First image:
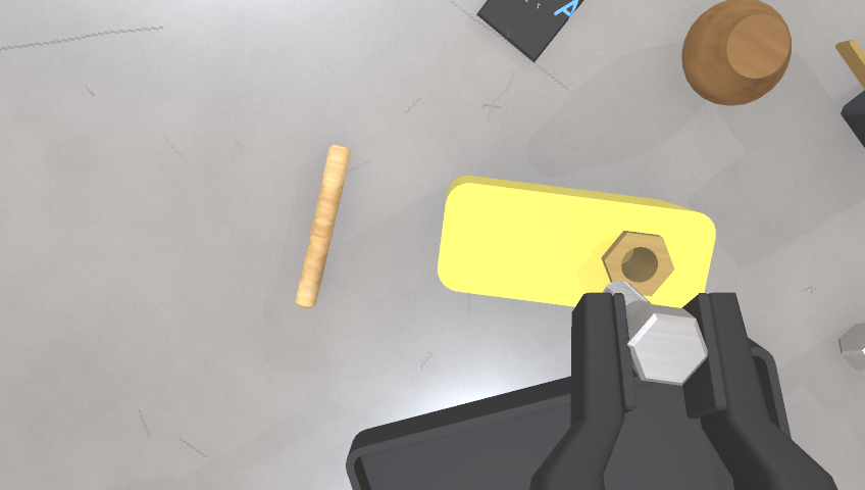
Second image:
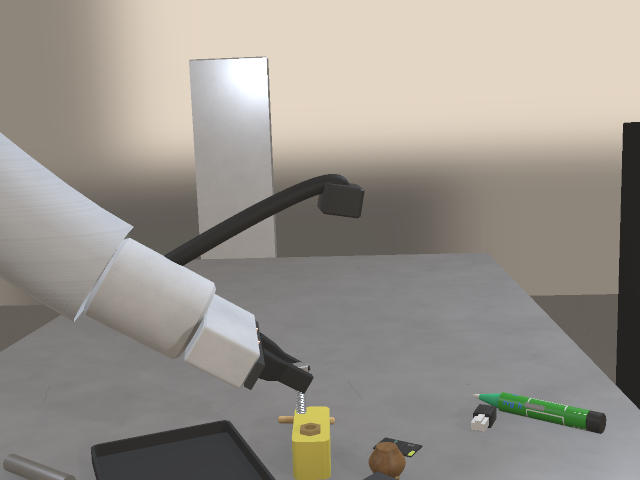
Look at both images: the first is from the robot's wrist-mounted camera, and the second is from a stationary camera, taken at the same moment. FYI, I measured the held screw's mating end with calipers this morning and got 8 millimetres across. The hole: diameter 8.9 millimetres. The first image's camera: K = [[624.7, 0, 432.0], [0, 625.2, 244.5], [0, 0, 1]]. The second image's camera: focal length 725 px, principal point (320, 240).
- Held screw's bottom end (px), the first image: (618, 296)
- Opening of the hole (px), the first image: (639, 264)
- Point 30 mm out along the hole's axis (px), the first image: (683, 296)
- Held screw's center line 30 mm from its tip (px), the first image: (656, 337)
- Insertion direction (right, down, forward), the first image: [0.04, -0.18, 0.98]
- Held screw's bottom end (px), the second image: (301, 412)
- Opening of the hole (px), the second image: (310, 427)
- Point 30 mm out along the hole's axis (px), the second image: (308, 388)
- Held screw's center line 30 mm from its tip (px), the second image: (299, 374)
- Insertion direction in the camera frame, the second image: [0.03, 0.99, 0.15]
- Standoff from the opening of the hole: 9.2 mm
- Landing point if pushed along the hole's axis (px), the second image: (301, 424)
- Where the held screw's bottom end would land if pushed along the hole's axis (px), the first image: (609, 286)

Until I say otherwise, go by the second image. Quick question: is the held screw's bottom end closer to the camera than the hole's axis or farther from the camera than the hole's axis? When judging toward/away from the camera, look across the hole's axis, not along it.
Farther

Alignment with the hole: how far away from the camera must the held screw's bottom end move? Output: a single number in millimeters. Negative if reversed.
-6.7

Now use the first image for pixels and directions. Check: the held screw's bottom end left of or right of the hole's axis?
Left

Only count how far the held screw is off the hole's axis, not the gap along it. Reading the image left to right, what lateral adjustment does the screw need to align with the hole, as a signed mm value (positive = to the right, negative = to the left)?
+7.2 mm
